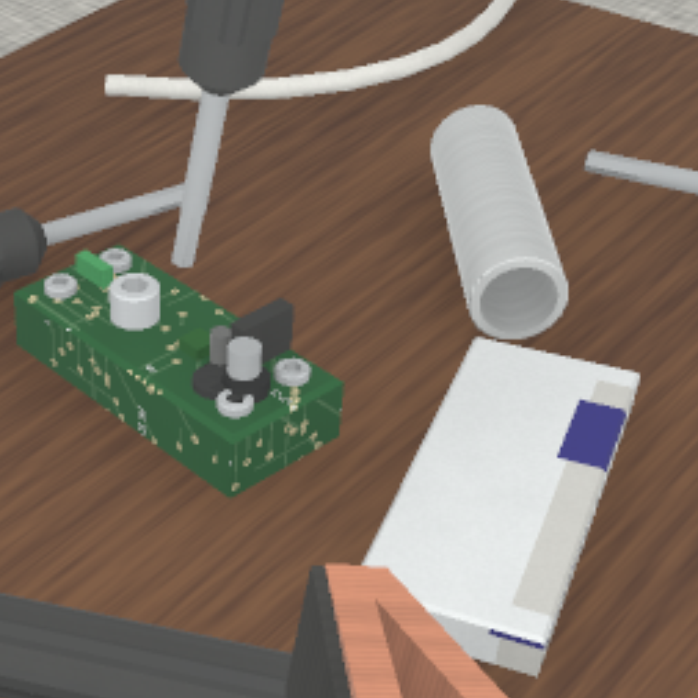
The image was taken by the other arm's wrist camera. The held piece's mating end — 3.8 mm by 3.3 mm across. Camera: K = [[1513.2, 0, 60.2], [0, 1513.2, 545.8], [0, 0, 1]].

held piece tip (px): (182, 261)
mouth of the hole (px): (134, 285)
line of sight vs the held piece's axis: 50 deg
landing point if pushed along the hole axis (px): (182, 282)
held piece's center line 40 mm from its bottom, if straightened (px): (186, 6)
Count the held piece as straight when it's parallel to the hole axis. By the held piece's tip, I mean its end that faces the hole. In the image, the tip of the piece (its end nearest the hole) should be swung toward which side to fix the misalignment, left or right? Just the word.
right
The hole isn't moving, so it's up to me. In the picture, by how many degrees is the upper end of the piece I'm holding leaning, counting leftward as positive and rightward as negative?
-8°
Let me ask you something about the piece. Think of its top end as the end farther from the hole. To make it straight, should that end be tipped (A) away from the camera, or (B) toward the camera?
A
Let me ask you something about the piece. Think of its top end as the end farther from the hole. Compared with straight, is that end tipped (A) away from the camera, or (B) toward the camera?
B
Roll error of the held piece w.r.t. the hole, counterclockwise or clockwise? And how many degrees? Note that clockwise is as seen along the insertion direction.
Unclear from this view: somewhere between 18 deg clockwise and 30 deg counterclockwise. I'd look again from closer, or from another side.
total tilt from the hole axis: 12 deg
